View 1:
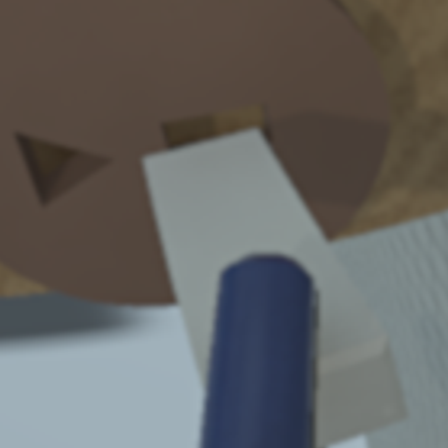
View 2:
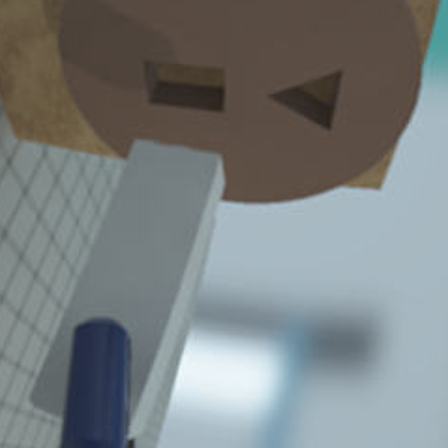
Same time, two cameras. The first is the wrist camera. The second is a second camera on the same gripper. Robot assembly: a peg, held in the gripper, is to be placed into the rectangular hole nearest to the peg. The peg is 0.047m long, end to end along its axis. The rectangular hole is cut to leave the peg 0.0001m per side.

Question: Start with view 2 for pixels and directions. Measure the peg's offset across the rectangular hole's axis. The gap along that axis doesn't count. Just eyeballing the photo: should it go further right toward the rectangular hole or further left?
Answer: It should go further left.
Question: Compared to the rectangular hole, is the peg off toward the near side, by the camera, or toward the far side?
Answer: Toward the far side, 4.4 mm.
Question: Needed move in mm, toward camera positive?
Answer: 4.4 mm
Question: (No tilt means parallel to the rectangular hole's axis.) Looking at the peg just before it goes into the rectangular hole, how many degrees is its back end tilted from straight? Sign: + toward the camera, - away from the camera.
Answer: -15°
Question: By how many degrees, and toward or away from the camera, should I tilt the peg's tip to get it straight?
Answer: 15 degrees, away from the camera.
